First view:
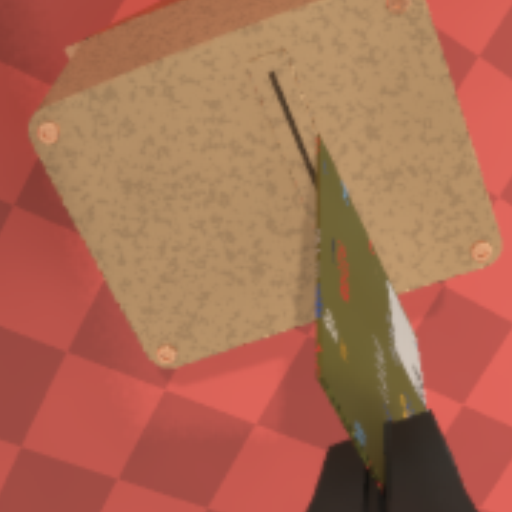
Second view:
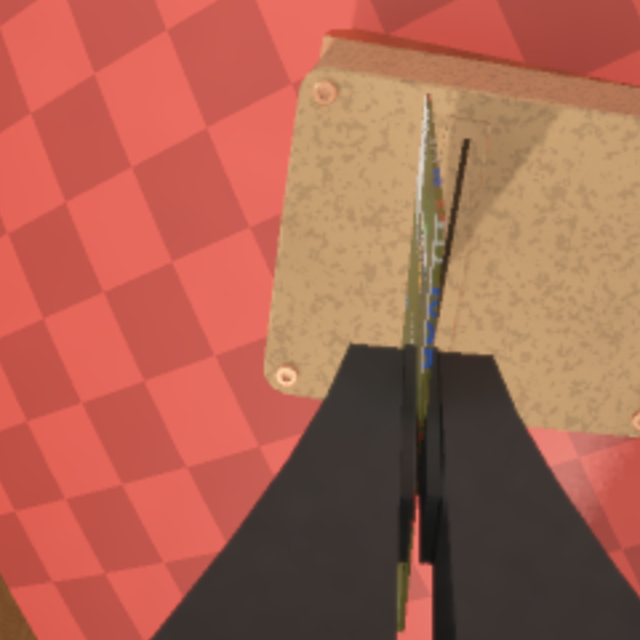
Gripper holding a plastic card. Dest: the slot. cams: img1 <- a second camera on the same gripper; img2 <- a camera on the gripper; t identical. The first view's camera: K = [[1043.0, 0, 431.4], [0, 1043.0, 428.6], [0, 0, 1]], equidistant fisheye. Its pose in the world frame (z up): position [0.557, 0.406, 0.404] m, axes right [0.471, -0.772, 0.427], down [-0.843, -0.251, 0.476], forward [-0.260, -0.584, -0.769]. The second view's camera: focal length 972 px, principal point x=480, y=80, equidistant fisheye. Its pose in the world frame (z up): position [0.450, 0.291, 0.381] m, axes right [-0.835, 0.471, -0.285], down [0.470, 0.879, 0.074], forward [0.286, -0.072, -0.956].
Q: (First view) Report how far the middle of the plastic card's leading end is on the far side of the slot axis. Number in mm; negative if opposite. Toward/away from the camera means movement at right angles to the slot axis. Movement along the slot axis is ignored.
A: 7.9
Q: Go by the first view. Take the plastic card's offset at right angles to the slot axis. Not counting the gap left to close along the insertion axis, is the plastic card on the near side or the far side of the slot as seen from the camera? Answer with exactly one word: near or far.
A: far
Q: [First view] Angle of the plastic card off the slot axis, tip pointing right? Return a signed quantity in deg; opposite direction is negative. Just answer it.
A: 0.0
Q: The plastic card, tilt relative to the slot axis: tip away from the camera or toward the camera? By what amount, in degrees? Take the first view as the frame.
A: 0.0°
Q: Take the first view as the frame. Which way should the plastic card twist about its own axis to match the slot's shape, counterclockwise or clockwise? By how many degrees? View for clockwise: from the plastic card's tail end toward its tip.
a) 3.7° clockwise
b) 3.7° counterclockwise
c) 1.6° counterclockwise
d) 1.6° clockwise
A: a
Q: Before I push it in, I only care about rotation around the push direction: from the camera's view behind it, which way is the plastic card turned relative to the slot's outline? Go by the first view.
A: Counterclockwise
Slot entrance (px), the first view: x=314, y=178
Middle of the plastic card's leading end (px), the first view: x=368, y=239
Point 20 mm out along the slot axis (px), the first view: x=314, y=218
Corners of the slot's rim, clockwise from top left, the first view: x=268, y=76, x=275, y=74, x=355, y=272, x=350, y=274
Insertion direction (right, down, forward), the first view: [-0.10, -0.62, 0.78]
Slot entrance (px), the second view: x=445, y=262
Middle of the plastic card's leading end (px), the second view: x=414, y=229
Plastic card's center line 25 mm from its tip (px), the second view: x=415, y=272
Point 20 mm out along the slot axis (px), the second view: x=449, y=294
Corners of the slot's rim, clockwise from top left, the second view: x=462, y=142, x=469, y=143, x=429, y=372, x=423, y=371
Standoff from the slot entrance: 16.1 mm
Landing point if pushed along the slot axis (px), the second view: x=414, y=207
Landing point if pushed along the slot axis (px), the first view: x=365, y=207
